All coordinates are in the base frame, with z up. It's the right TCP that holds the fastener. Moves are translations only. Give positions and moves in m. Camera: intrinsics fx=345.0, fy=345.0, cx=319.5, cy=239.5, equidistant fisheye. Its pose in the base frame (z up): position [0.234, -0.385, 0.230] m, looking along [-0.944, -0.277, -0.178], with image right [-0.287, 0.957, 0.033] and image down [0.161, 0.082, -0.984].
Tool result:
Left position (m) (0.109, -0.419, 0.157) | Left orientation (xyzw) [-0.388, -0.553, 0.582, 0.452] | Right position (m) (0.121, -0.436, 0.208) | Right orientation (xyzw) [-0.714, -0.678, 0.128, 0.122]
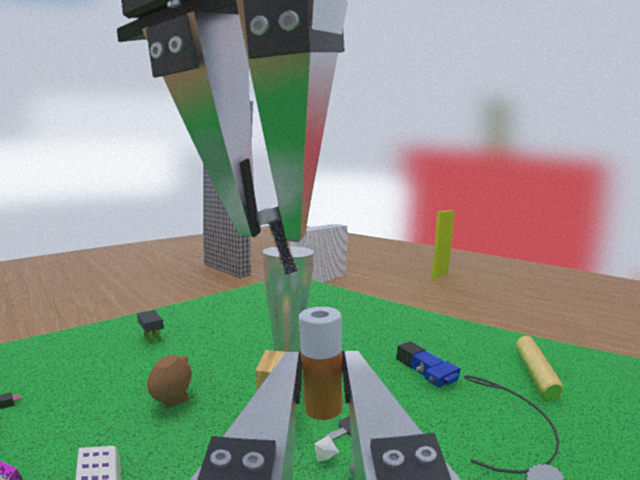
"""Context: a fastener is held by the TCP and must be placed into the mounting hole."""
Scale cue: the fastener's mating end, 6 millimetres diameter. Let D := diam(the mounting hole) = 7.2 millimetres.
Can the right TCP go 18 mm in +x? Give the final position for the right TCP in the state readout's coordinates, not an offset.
(0.139, -0.436, 0.208)
